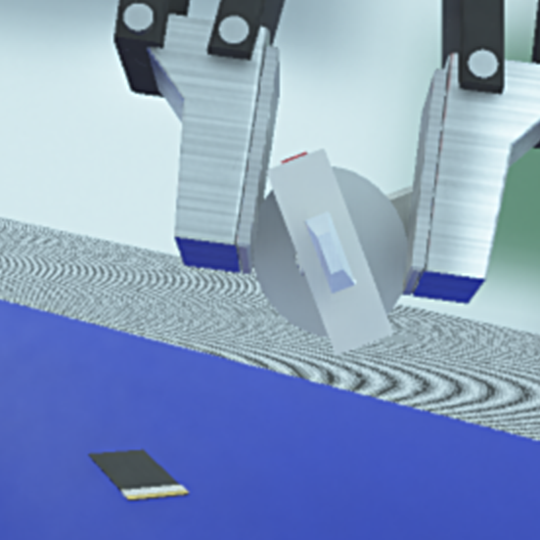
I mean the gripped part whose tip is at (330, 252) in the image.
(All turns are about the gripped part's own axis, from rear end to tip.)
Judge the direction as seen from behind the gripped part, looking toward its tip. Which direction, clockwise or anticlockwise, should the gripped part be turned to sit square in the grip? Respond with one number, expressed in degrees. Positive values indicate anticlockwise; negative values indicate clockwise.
+28.5
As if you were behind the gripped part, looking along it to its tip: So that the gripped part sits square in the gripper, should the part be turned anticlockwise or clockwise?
Anticlockwise
